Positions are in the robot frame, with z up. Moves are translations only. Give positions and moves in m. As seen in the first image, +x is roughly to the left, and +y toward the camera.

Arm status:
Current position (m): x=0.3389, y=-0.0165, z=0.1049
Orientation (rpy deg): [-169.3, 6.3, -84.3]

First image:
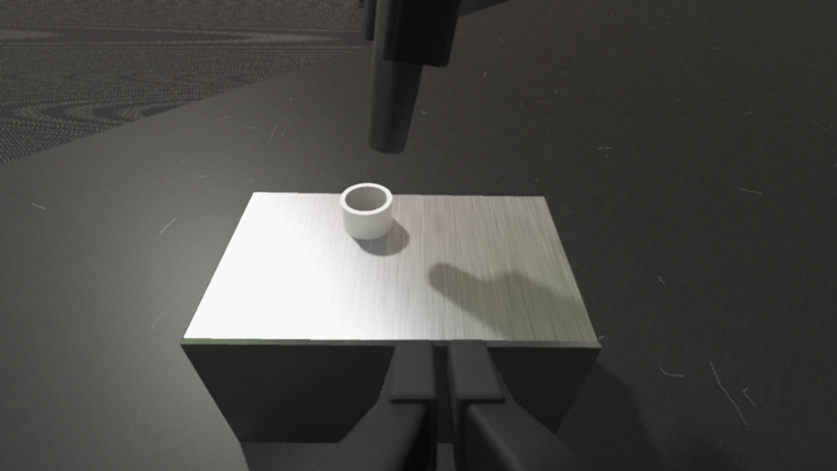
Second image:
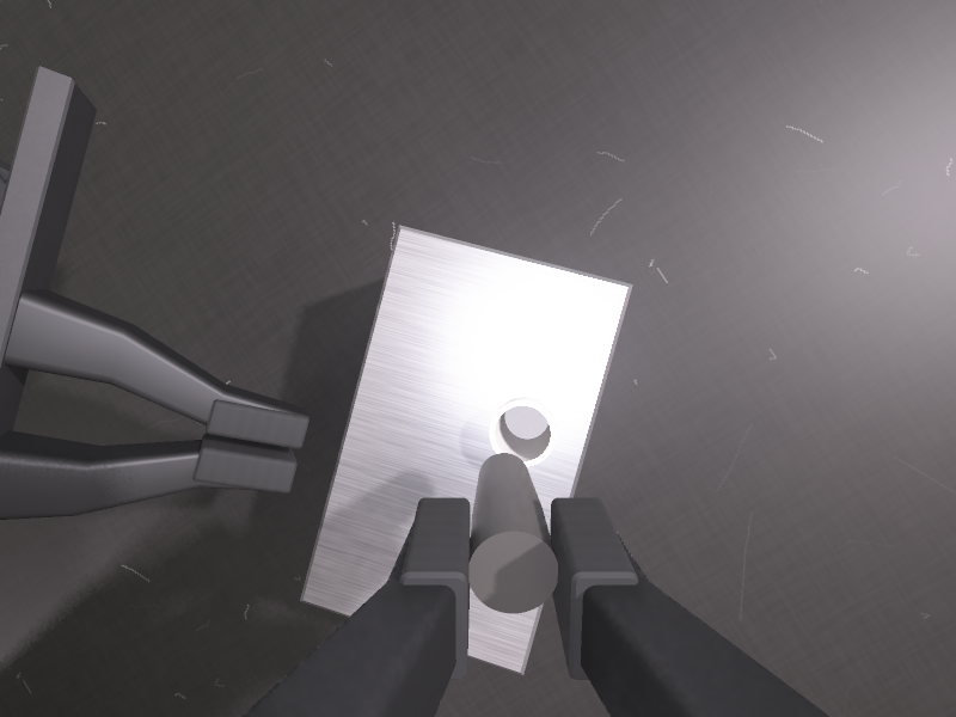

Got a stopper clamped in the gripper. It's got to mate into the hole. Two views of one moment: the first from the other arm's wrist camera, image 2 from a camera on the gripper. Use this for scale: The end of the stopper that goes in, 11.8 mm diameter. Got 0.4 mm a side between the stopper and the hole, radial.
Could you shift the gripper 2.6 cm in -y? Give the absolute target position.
x=0.3389, y=-0.0425, z=0.1049
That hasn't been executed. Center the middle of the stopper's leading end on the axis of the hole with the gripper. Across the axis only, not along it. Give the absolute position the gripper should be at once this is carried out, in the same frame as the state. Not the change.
x=0.3450, y=-0.0189, z=0.1049
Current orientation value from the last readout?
[-169.3, 6.3, -84.3]
